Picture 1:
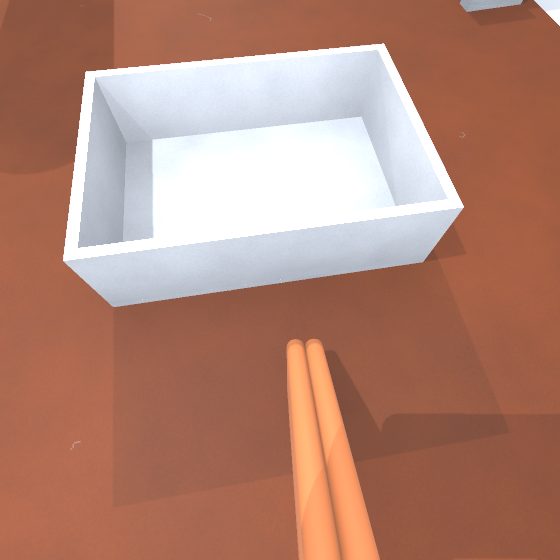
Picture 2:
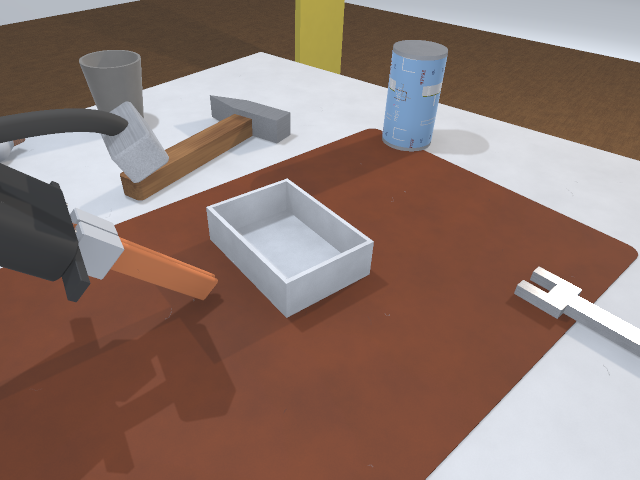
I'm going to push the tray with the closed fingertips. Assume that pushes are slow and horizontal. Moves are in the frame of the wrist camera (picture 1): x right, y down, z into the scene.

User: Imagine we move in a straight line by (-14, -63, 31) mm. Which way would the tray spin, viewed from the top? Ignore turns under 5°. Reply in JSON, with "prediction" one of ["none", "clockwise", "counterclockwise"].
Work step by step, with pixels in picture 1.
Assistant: The push goes from (304, 365) to (266, 204).
In picture 1, it goes mostly up.
The center of mass is at (256, 177). Projected to the push's height, it's at (257, 184).
The push's line passes through the center of mass.
Pushing up, through the center of mass, slides it with almost no turn.
Answer: {"prediction": "none"}

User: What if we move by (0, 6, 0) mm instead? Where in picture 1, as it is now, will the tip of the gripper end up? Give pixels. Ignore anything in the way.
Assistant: (304, 381)
